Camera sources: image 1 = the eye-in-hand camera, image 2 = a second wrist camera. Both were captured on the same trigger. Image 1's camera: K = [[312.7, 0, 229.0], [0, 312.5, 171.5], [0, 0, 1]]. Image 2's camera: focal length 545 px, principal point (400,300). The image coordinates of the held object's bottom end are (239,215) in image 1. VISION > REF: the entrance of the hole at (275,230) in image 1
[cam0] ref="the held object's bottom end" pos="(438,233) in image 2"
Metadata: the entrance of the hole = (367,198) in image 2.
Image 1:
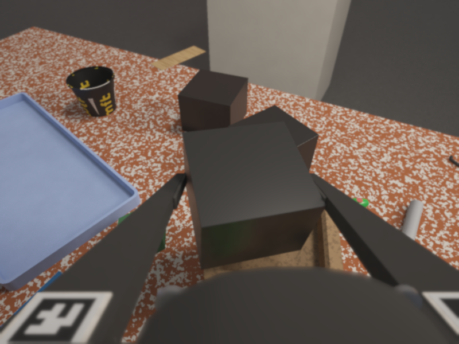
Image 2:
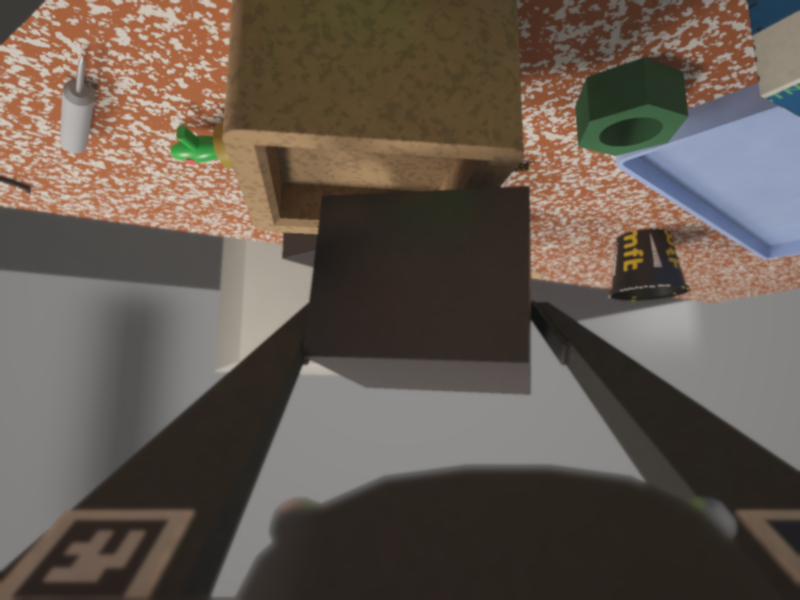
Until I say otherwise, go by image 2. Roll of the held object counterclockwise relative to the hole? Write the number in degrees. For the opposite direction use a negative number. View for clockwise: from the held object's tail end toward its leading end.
+22
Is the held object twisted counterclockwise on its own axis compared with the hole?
yes
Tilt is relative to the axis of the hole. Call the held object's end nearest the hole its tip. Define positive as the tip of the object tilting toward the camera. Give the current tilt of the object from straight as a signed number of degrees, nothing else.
-5
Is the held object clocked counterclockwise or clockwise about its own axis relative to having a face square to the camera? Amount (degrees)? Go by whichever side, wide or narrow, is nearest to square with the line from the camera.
11° counterclockwise
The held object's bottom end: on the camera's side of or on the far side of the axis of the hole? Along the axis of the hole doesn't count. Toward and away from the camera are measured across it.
far side
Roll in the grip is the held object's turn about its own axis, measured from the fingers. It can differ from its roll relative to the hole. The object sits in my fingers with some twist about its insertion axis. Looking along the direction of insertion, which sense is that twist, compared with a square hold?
Counterclockwise
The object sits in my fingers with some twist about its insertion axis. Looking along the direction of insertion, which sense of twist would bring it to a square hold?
Clockwise
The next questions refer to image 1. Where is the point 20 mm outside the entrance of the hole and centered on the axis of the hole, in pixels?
(279,209)
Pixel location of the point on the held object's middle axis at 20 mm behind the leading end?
(243,195)
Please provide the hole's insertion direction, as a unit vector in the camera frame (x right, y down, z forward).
[0.00, 0.70, 0.72]
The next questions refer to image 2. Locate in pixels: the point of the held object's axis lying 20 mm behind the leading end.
(434,297)
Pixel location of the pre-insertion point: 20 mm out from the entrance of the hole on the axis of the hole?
(366,263)
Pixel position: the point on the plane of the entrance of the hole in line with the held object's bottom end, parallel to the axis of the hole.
(438,202)
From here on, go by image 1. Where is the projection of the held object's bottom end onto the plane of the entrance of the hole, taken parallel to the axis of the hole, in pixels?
(239,225)
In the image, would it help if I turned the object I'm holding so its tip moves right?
Yes
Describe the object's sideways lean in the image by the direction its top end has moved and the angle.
Right, 5°
